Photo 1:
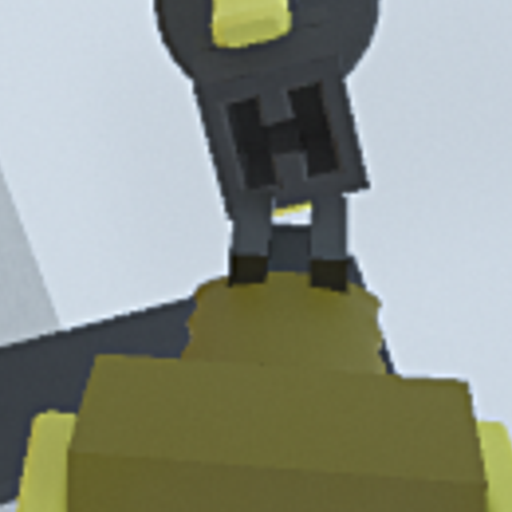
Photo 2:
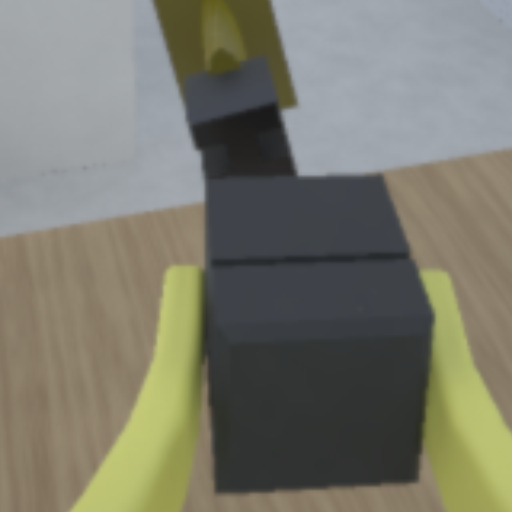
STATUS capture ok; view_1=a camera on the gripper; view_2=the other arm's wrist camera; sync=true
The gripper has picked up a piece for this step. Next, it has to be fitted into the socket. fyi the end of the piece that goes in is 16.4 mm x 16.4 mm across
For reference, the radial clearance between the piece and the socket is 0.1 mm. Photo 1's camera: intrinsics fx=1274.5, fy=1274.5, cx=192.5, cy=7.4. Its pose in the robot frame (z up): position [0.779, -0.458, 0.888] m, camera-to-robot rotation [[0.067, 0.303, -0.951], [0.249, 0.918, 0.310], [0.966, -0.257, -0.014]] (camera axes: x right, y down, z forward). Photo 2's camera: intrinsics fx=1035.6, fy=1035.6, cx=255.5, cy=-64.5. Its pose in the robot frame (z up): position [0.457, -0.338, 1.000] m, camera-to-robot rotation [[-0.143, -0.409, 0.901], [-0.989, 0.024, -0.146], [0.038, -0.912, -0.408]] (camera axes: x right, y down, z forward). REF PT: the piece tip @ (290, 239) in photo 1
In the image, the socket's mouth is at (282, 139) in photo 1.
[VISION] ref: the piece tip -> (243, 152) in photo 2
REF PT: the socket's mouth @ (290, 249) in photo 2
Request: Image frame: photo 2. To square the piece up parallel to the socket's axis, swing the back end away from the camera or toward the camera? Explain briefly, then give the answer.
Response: Leading end at (243, 152)
50 mm back along its center line: (224, 49)
If it were straight, that would be at (225, 32)
The difference has a component of 16.1 px away from the camera
At about 4.09 px/mm, that's 16.1 / 4.09 = 3.9 mm
Its back end leans asin(3.9 / 50) = 4° that way, so its leading end points toward the camera
So: toward

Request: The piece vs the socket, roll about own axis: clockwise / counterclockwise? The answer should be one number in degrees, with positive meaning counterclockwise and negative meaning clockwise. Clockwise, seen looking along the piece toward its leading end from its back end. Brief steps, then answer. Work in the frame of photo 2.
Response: Across its leading end, its midline runs from (201, 164) to (286, 140)
Matched to the socket, that would run from (199, 153) to (287, 151)
So it's rolled about 15° clockwise
So: -15

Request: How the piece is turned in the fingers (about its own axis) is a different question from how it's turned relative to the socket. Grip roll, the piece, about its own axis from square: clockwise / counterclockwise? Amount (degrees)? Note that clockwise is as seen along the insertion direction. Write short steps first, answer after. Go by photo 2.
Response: Across its leading end, its midline runs from (201, 164) to (286, 140)
Square in the fingers, that would run from (201, 164) to (286, 140)
So it's rolled about 0°
So: 0°
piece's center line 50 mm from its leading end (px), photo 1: (278, 441)
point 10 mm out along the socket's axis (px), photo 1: (284, 161)
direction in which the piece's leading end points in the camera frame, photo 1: [0.10, -0.29, 0.95]
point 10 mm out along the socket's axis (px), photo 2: (283, 210)
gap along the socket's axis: 29.3 mm
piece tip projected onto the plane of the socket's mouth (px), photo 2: (259, 256)
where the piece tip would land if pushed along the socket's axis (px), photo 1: (282, 164)

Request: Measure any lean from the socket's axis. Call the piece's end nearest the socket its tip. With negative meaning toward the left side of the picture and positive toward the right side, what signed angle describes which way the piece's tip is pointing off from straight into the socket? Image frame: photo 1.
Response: +5°

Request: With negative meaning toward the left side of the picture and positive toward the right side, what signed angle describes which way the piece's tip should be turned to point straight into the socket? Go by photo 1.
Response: -5°
